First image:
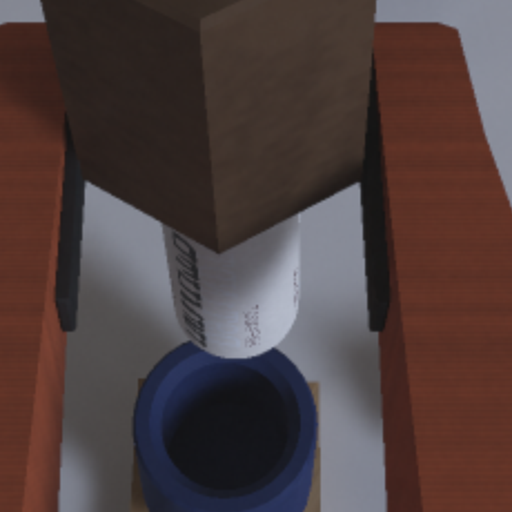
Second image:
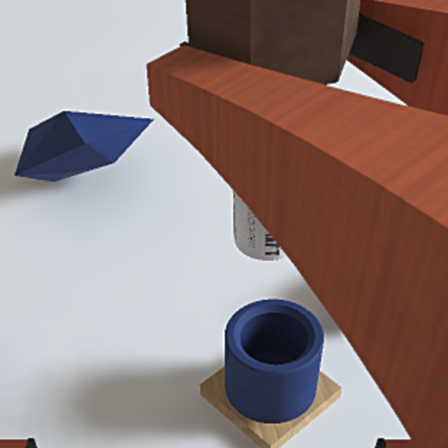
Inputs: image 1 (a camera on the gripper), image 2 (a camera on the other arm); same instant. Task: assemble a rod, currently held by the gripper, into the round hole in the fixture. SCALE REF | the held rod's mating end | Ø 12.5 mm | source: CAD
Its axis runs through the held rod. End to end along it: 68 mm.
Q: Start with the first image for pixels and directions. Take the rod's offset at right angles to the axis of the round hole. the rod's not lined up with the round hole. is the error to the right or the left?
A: to the right
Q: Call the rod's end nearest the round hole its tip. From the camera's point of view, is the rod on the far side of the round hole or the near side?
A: The far side
